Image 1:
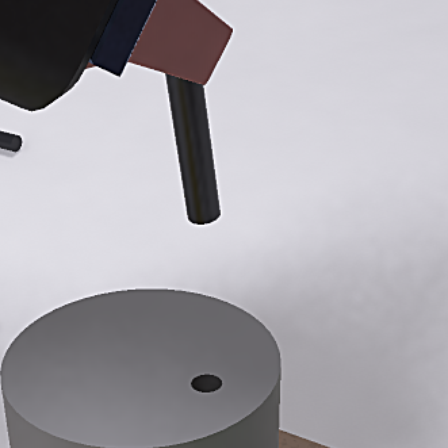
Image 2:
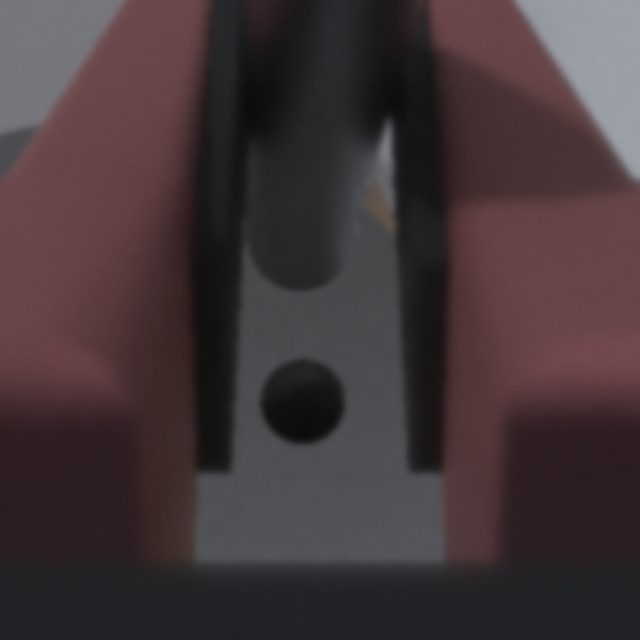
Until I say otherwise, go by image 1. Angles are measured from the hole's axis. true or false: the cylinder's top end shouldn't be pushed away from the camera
false

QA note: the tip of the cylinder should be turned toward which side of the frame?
Left
